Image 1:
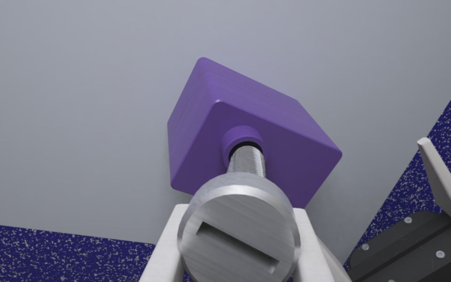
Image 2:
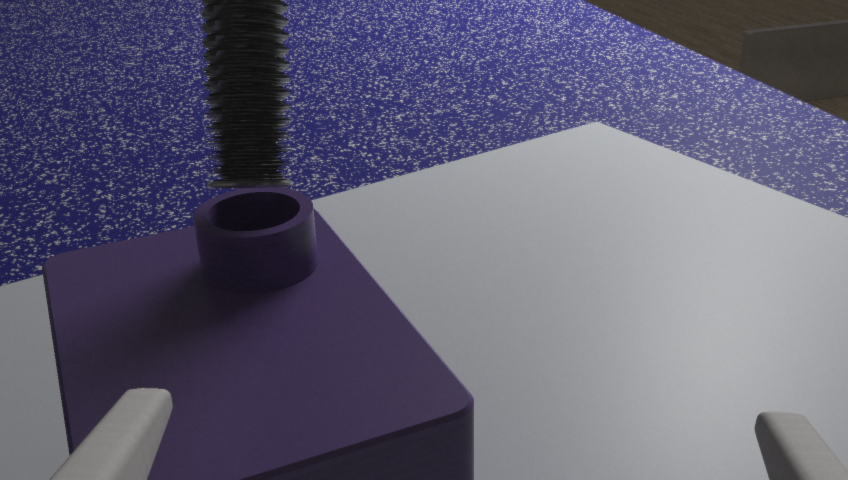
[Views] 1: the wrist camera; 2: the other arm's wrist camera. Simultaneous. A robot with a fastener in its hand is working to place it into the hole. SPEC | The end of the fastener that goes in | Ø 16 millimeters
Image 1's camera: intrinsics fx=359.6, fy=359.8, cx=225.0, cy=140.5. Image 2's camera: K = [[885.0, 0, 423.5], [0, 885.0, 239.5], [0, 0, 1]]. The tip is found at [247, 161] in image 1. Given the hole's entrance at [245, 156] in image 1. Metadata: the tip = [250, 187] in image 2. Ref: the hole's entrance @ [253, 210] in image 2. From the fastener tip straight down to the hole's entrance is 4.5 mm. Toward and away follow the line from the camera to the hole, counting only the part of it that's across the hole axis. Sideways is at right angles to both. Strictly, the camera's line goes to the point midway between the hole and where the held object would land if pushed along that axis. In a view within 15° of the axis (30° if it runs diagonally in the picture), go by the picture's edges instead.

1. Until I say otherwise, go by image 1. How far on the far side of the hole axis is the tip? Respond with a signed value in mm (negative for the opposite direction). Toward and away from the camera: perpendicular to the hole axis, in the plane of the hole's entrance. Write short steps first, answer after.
Image 1: tip at [247, 161], hole at [245, 156]
Image 2: tip at [250, 187], hole at [253, 210]
Let g be the gap along the axis, d the offset away from image 1's camera, and s the offset to the right in image 1
s ≈ -0.1 mm
In image 1 it looks 2.5 mm out along the axis: 0.56 g + 0.83 d = 2.5
In image 2 it looks 4.2 mm out along the axis: 0.91 g - 0.36 d - 0.21 s = 4.2
Solving: g = 4.6 mm, d = -0.1 mm
So: -0.1

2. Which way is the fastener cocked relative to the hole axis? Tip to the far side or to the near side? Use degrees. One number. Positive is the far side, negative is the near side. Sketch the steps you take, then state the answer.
Tip at [247, 161]
50 mm back along its center line: [243, 197]
If it were straight, that would be at [278, 237]
The difference has a component of 41.1 px to the near side
At about 2.15 px/mm, that's 41.1 / 2.15 = 19.1 mm
Its rear end leans asin(19.1 / 50) = 22° that way, so its tip points to the far side
So: 22

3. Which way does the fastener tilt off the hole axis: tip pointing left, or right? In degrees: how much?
right, 7 degrees

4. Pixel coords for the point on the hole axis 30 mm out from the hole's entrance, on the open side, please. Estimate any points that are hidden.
[261, 194]

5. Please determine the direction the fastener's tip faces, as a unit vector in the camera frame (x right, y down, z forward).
[0.09, -0.19, 0.98]

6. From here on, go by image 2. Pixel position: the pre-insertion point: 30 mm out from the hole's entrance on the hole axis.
[233, 50]

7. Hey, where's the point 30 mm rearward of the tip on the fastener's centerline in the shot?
[245, 21]

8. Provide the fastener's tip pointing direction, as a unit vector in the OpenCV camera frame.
[0.02, 1.00, 0.06]

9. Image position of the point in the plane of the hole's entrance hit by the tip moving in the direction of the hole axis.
[253, 210]

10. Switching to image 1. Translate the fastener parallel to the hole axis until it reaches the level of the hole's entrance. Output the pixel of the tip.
[245, 156]
